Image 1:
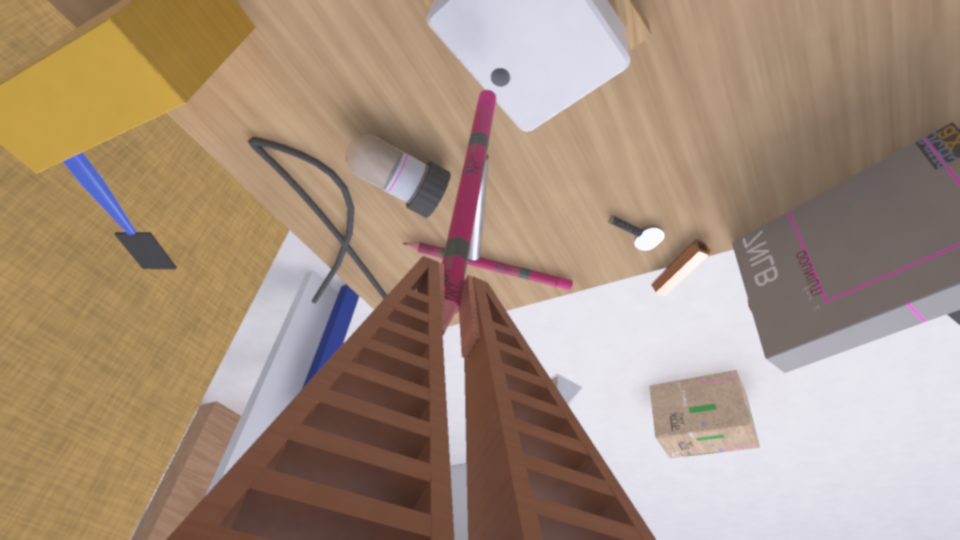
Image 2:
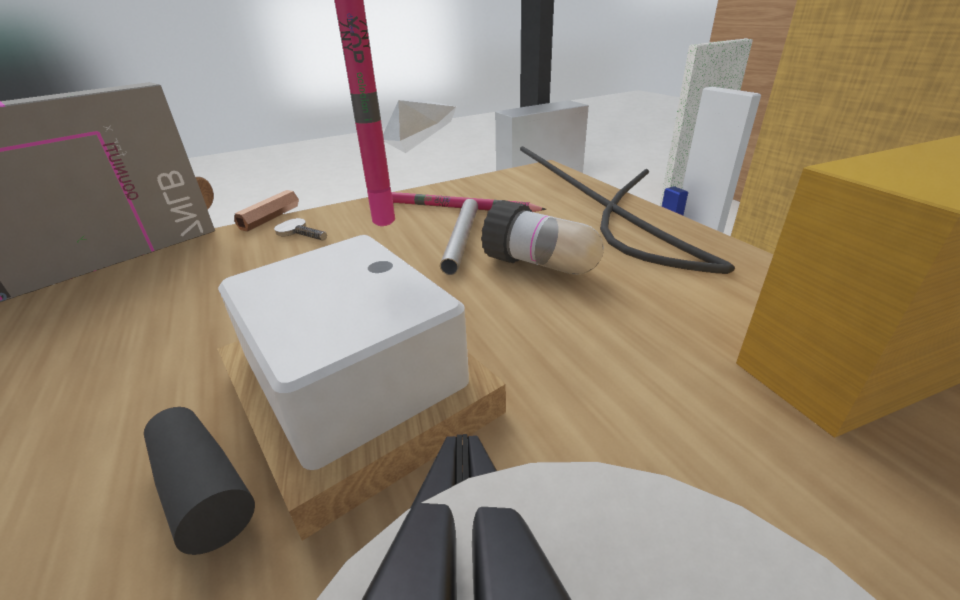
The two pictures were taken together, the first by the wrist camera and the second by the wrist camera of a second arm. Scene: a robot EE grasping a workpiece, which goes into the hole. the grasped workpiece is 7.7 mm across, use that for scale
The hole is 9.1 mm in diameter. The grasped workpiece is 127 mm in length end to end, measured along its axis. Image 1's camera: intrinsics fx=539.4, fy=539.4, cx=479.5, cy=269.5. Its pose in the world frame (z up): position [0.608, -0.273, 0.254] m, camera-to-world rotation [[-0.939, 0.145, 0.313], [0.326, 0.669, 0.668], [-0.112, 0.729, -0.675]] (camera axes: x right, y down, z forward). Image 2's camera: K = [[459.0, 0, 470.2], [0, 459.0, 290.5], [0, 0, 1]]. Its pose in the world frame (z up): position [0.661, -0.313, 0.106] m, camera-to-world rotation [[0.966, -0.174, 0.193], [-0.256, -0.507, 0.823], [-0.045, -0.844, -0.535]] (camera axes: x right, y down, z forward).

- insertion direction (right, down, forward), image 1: [0.11, -0.73, 0.68]
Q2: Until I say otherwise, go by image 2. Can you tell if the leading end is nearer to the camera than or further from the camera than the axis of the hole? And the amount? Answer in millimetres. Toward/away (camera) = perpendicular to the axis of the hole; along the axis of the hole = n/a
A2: nearer, 1.0 mm
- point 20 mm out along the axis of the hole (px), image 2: (371, 214)
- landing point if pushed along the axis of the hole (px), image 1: (491, 77)
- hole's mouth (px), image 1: (500, 77)
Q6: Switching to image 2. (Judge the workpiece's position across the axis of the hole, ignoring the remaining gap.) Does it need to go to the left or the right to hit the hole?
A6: left
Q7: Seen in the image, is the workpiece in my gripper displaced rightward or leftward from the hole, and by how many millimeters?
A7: Rightward, 3.8 mm
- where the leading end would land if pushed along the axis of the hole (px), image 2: (391, 266)
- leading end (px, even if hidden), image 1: (487, 96)
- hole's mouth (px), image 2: (380, 266)
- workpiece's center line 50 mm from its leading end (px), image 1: (473, 166)
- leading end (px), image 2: (384, 222)
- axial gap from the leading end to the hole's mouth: 16.8 mm
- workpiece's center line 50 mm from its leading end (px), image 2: (357, 55)
